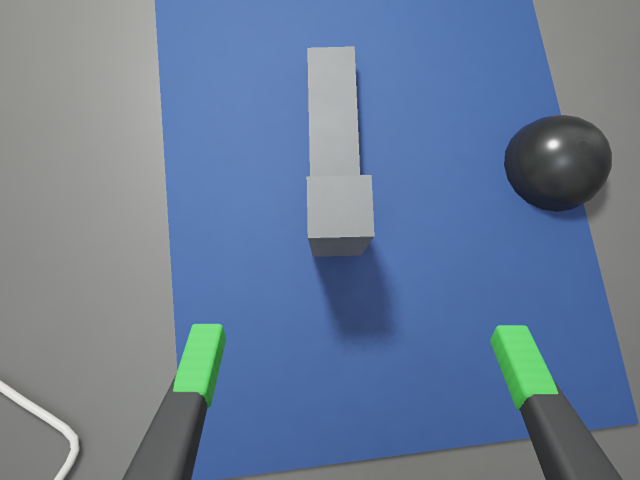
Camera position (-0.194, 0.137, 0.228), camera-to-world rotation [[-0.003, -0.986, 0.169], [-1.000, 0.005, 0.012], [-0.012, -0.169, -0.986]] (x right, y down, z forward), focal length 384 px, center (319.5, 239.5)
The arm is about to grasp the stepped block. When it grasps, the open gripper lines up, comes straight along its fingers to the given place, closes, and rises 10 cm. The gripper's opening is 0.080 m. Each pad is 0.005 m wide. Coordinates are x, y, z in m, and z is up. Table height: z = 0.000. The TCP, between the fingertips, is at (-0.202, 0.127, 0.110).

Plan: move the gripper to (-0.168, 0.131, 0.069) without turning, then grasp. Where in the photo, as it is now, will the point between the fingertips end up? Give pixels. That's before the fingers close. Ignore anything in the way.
(339, 243)

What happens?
The fingers miss it, and close on air.
